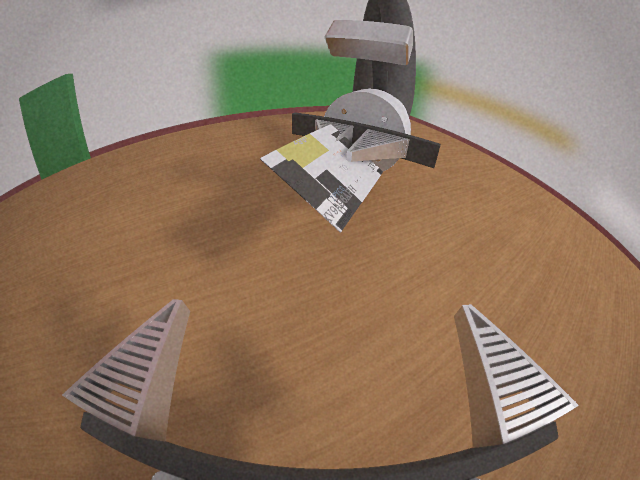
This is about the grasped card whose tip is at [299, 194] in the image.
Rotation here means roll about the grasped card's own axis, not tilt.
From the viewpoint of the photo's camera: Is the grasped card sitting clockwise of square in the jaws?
Yes
